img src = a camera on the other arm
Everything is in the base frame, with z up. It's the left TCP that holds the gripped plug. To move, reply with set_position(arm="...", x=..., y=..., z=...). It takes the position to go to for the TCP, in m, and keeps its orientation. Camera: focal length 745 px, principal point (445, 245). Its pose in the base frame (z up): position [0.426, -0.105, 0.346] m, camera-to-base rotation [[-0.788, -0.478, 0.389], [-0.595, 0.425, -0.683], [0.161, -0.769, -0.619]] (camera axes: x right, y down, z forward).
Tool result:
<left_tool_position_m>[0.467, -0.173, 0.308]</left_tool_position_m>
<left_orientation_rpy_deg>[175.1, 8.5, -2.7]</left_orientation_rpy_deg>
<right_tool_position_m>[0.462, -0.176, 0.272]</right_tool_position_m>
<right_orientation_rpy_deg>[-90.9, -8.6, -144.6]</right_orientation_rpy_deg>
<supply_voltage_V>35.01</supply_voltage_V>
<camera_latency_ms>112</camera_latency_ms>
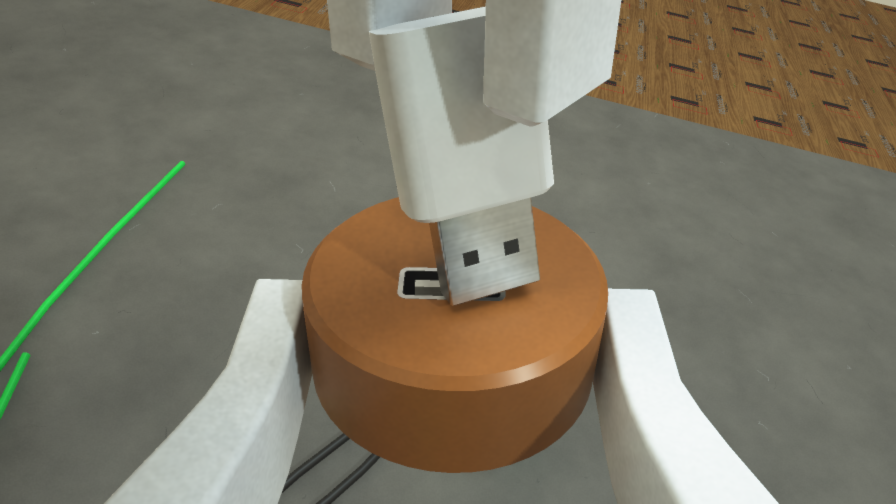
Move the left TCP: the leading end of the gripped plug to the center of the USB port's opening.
set_position(arm="left", x=0.472, y=-0.172, z=0.306)
